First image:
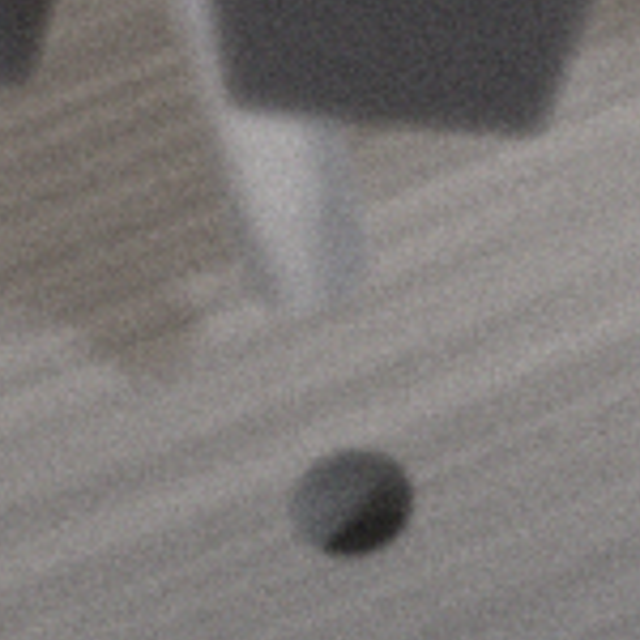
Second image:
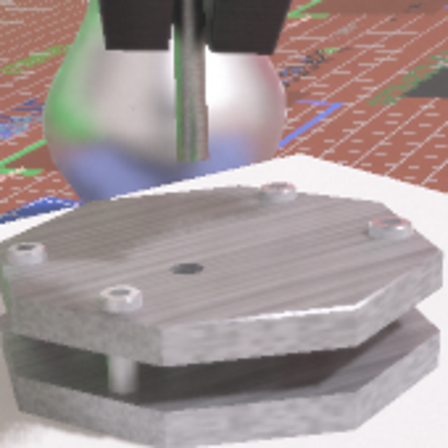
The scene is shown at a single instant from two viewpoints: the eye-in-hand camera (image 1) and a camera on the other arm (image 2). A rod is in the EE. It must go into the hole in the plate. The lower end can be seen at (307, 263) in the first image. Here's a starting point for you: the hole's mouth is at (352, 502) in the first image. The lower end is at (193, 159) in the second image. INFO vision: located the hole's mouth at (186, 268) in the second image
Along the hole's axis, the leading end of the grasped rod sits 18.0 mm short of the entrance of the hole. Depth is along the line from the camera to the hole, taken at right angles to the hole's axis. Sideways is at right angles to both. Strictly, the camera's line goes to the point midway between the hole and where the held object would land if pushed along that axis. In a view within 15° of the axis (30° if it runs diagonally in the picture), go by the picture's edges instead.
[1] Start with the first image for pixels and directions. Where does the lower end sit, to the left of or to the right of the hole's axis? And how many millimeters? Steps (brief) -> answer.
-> Lower end at (307, 263), hole at (352, 502)
Gap along the axis ≈ 18.0 mm
Pushed straight in, it lands at (391, 484)
Its miss has a component of 43.0 px to the right
Scale that way ≈ 22.33 px/mm
Offset = 43.0 / 22.33 = 1.9 mm
Answer: Right, 1.9 mm
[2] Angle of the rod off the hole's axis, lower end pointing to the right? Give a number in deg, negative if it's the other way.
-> -4
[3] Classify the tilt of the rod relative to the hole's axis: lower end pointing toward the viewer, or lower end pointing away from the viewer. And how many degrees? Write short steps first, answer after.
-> If it were straight, the rod would be seen about 36° from end-on
It's seen about 43° from end-on
Its rear end leans 43 - 36 = 7° away from the viewer, so its lower end points toward the viewer
Answer: Toward, 7°
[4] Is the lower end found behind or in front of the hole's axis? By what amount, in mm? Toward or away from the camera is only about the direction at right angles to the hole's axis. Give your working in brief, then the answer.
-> The first image: lower end at (307, 263), hole at (352, 502)
The second image: lower end at (193, 159), hole at (186, 268)
Let g be the gap along the axis, d the offset away from the first image's camera, and s the offset to the right in the first image
s ≈ 1.9 mm
In the first image it looks 9.0 mm out along the axis: 0.5 g + 0.87 d - 0.02 s = 9.0
In the second image it looks 17.4 mm out along the axis: 0.95 g + 0.28 d + 0.17 s = 17.4
Solving: g = 18.0 mm, d = 0.1 mm
Answer: Behind, 0.1 mm
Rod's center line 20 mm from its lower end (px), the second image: (189, 32)
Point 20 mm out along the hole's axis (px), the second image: (182, 150)
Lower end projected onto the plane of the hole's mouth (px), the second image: (195, 266)
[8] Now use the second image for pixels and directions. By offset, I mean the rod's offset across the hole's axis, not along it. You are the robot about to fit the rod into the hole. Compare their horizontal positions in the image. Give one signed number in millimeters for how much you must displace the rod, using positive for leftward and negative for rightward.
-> +1.6 mm
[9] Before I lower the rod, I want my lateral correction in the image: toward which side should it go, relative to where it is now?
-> The left.
